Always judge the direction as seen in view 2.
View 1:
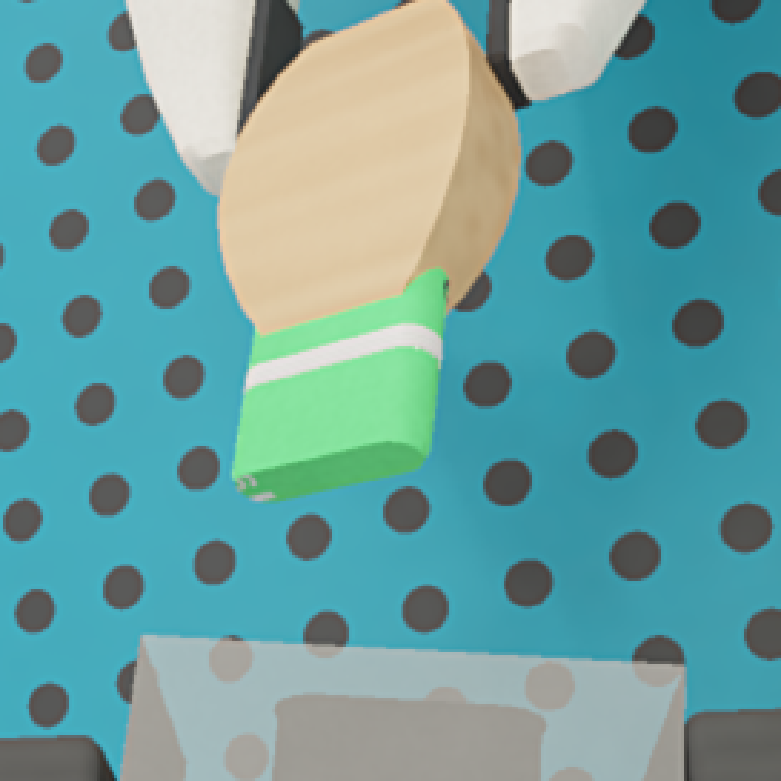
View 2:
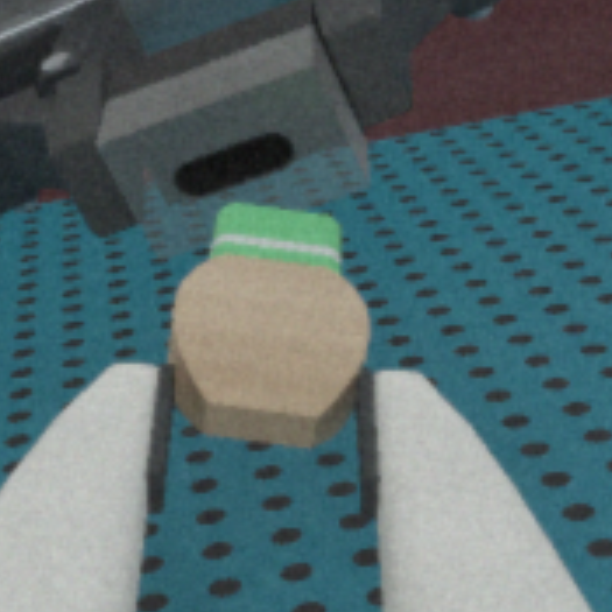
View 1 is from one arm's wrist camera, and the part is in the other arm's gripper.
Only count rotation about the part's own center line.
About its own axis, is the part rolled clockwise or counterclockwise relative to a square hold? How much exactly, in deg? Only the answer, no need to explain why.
clockwise, 6 degrees

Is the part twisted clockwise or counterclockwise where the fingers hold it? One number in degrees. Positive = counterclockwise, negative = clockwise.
-6
